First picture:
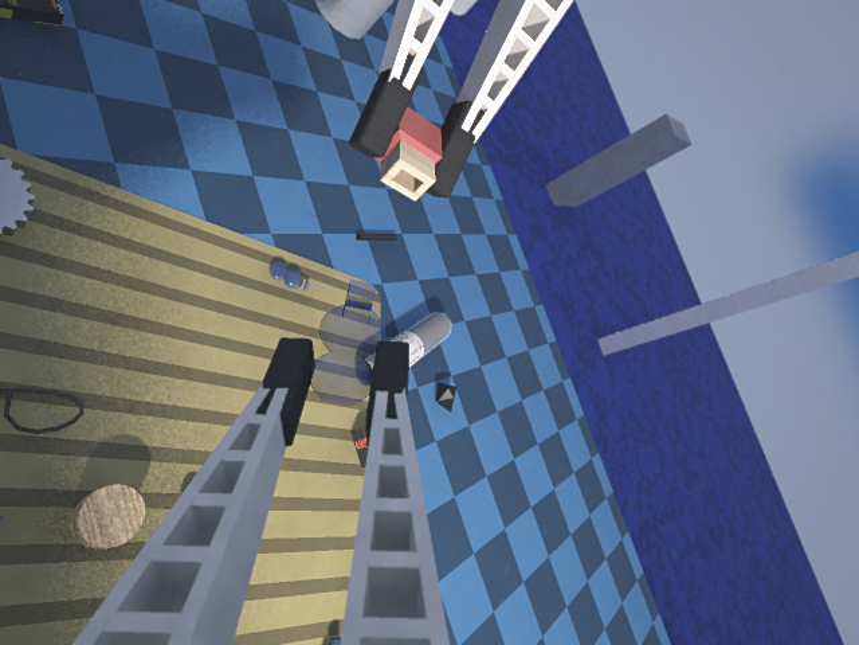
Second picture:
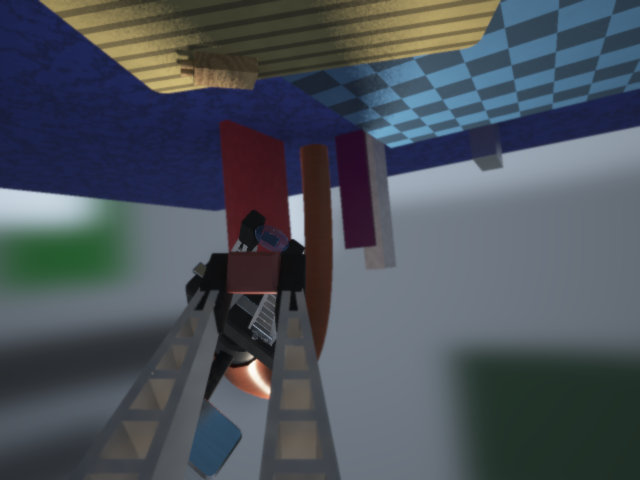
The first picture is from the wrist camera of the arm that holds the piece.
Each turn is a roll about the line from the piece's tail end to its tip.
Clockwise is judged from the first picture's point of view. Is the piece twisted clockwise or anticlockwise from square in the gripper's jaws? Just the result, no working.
clockwise
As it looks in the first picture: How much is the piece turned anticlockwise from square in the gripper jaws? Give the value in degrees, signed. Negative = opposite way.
-7
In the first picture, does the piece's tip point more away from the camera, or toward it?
away
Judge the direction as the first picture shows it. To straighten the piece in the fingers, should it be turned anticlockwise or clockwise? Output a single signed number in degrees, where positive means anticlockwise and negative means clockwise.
7
